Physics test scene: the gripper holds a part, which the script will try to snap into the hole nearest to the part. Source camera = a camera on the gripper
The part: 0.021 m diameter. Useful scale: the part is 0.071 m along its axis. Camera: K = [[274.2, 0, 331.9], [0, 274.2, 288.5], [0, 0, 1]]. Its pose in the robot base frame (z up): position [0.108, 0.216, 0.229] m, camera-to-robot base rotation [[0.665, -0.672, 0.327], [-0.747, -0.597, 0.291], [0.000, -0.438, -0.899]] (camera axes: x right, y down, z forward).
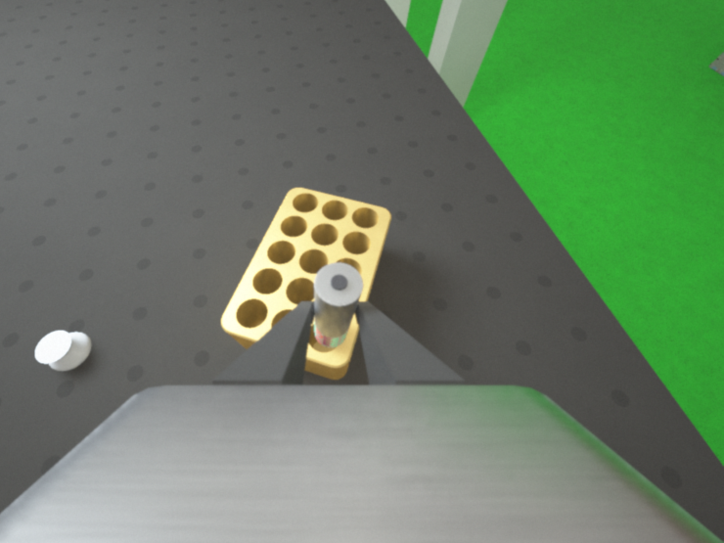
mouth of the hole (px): (324, 336)
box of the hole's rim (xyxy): [307, 320, 340, 352]
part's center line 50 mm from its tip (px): (335, 301)
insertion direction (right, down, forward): [0.00, 0.44, 0.90]
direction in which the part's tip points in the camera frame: [-0.06, 0.44, 0.90]
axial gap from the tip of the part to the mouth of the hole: 1 mm
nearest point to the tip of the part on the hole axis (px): (324, 335)
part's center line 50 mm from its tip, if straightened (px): (330, 301)
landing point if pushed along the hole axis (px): (330, 332)

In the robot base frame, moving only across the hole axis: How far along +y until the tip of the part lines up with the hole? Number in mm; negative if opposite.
2

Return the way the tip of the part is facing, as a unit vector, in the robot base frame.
[-0.04, 0.04, -1.00]

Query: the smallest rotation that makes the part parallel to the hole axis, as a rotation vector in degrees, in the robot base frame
[-2, -2, 0]

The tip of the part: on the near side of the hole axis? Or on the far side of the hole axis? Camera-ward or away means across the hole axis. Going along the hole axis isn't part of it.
far side

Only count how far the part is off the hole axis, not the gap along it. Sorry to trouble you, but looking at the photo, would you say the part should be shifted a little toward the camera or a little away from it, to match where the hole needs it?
toward

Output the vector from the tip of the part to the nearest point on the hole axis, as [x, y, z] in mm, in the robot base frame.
[-4.7, 1.6, 0.0]

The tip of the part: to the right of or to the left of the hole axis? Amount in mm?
right, 4 mm
